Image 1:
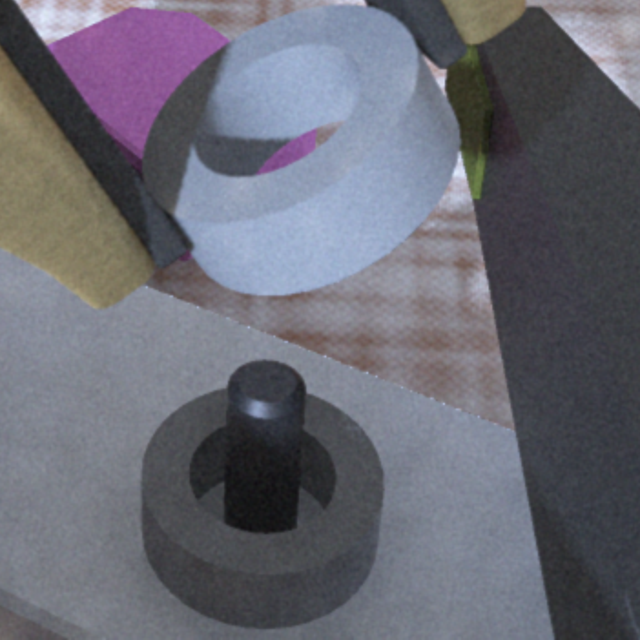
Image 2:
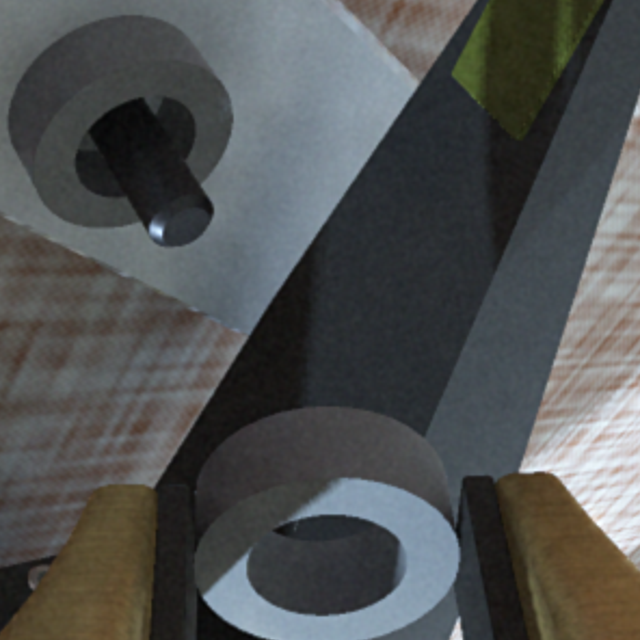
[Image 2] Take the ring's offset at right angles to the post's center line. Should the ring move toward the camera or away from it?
toward

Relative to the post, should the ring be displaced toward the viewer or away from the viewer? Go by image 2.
Toward the viewer

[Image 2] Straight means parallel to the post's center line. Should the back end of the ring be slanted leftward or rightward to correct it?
It should be slanted rightward.

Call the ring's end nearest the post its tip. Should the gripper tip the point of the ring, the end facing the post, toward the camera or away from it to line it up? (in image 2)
Toward the camera
